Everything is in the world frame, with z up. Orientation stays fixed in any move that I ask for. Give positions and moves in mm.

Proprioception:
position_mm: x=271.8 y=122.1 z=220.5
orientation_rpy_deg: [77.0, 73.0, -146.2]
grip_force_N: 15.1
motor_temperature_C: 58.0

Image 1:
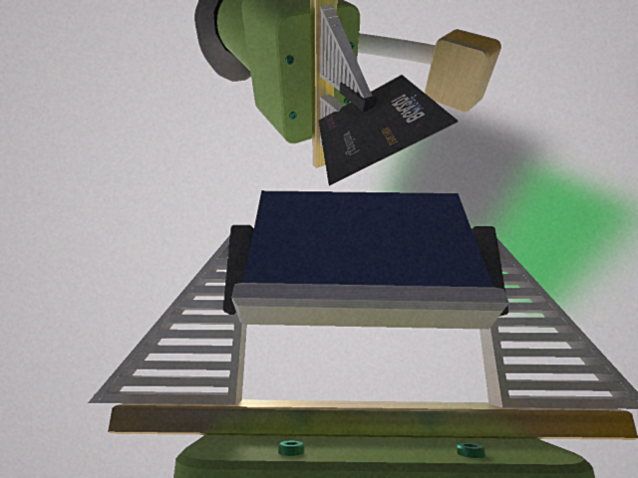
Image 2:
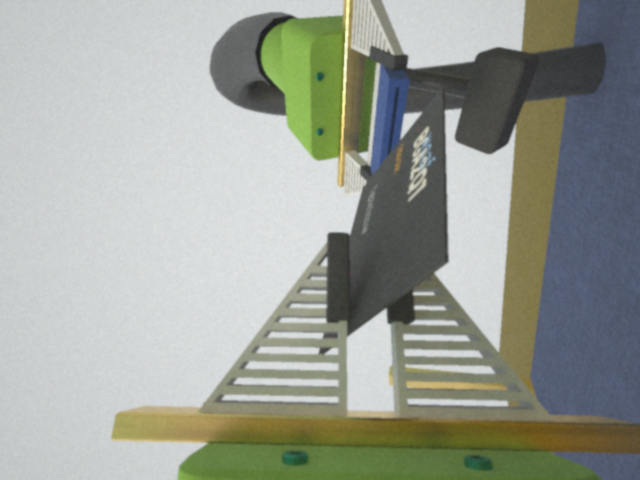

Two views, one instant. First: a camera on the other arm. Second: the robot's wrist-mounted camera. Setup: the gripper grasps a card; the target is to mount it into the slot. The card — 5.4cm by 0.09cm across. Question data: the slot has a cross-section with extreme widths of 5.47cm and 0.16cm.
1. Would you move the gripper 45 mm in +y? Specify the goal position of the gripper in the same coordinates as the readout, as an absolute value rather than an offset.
x=271.8 y=167.1 z=220.5
